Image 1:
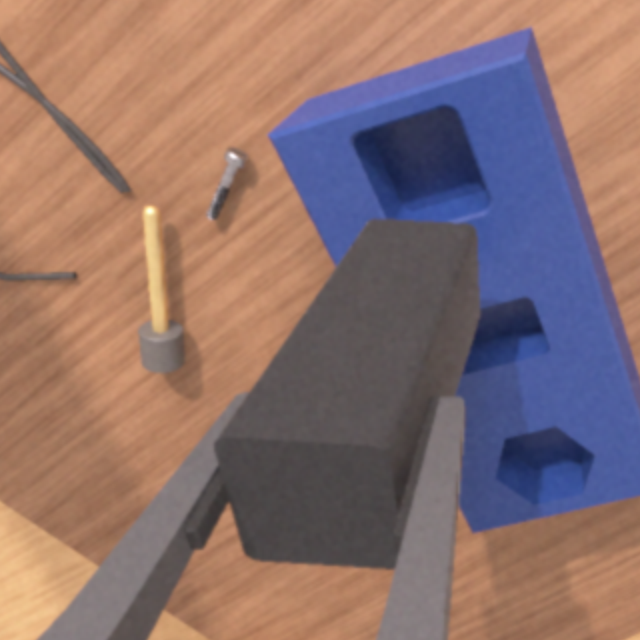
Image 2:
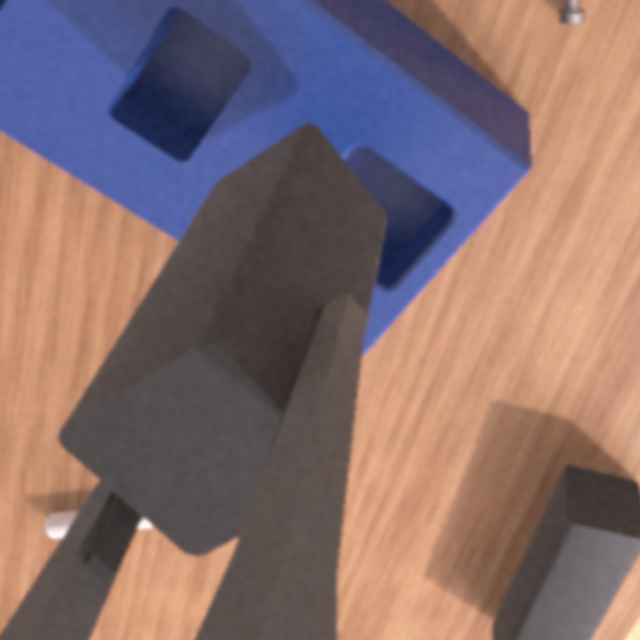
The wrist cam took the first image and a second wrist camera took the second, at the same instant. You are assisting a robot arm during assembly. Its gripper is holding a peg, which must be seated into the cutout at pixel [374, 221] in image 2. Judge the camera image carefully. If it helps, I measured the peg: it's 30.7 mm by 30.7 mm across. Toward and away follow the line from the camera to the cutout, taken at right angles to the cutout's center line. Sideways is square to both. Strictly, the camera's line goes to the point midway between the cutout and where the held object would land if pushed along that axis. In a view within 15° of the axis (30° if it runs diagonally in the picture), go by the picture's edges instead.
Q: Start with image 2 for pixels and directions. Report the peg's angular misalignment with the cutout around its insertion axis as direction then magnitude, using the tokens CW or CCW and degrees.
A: CW 19
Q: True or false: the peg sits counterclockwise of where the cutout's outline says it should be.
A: False.
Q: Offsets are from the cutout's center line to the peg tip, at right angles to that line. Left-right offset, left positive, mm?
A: 18 mm
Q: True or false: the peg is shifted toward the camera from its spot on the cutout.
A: True
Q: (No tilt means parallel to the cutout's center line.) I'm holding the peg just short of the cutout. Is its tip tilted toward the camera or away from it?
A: Away from the camera.
